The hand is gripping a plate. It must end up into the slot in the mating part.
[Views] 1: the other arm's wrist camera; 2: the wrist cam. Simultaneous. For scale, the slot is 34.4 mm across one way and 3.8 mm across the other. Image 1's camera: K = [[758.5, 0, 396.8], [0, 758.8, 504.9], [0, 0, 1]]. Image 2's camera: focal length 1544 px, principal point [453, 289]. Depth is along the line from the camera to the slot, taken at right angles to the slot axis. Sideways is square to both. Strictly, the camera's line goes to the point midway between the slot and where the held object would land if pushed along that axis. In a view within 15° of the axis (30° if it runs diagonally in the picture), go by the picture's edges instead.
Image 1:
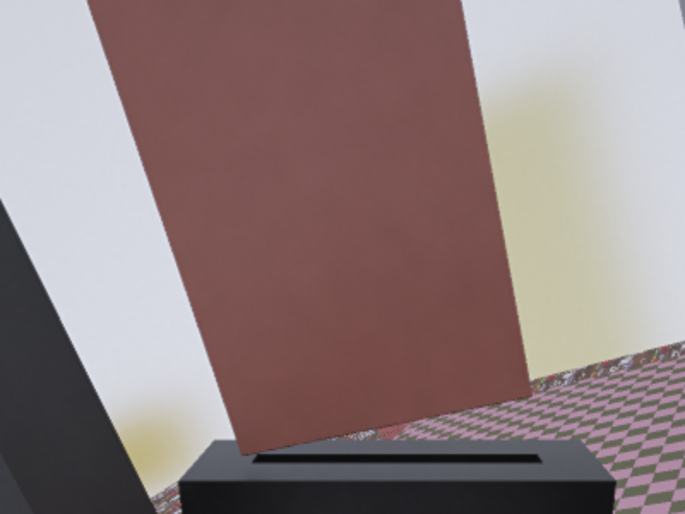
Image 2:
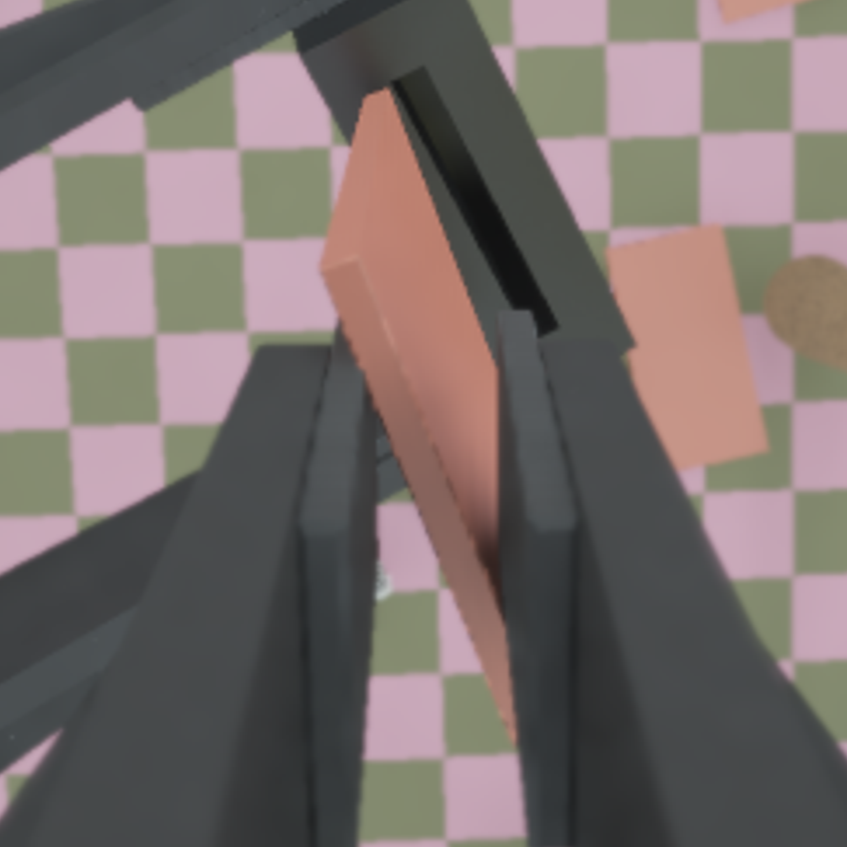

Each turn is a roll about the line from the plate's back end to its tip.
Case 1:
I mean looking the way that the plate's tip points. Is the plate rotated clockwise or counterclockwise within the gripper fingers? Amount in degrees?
19.7 degrees counterclockwise
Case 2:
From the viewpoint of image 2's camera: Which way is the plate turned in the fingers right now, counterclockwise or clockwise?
counterclockwise
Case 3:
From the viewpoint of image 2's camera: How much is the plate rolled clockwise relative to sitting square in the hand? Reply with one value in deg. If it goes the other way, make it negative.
-19.7
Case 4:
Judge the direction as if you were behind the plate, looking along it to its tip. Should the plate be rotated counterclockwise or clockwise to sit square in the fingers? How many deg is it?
19.7 degrees clockwise
